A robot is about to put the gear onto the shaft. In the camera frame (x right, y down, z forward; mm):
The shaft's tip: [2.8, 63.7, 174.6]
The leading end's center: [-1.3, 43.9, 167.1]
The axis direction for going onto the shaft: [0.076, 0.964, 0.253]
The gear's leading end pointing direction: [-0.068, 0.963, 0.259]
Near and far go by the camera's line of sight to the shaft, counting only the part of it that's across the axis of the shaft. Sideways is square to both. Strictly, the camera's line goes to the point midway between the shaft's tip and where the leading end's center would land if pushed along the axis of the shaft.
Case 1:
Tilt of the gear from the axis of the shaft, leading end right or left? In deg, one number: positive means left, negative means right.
8.3
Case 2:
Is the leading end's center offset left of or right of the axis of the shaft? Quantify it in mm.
2.5 mm left
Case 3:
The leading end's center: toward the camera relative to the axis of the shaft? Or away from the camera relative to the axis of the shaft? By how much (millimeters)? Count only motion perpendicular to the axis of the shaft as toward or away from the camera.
2.1 mm toward
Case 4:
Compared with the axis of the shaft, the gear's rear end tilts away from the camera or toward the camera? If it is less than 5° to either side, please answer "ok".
ok
